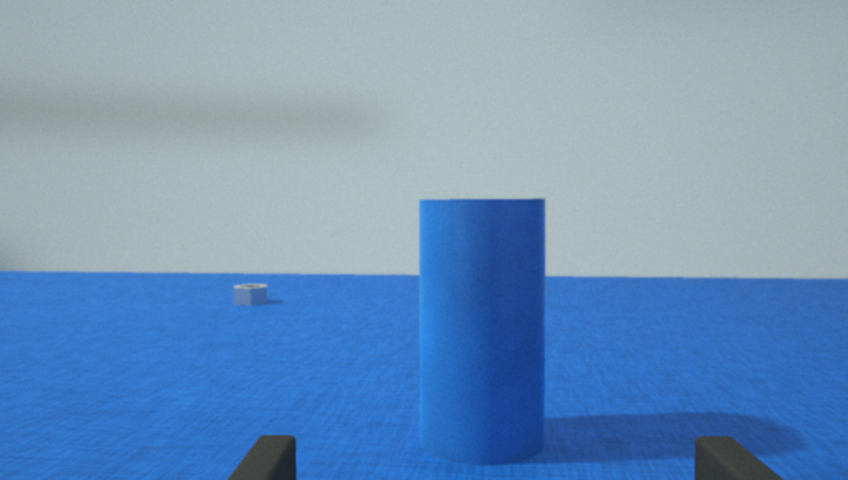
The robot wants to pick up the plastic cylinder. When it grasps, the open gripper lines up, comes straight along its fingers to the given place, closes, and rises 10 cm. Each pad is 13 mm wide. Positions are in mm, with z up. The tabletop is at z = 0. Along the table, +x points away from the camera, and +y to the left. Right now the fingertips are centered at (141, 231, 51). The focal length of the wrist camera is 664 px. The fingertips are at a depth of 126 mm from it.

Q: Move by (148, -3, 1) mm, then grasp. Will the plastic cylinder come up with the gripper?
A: Yes
